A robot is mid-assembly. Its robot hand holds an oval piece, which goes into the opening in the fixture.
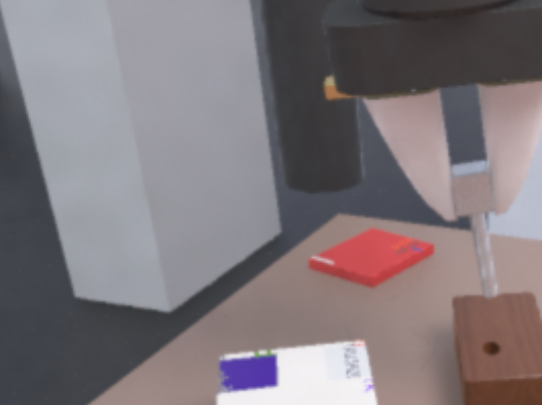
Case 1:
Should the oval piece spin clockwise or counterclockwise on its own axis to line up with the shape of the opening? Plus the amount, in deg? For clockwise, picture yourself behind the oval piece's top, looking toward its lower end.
Unclear from this view: somewhere between 12 degrees clockwise and 26 degrees counterclockwise. A closer look or another angle would help.

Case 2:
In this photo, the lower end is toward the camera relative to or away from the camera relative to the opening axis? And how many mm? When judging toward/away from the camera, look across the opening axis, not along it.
0.4 mm away

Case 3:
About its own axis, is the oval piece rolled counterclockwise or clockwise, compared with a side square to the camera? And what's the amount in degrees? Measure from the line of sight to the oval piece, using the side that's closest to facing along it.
Unclear from this view: somewhere between 28 degrees clockwise and 11 degrees counterclockwise. A closer look or another angle would help.

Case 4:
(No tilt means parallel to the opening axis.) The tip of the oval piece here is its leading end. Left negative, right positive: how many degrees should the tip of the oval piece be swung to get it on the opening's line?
-8°
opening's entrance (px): (491, 348)
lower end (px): (490, 293)
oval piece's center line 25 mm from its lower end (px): (481, 242)
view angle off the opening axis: 61 degrees
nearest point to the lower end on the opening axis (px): (490, 293)
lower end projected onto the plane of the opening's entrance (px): (491, 347)
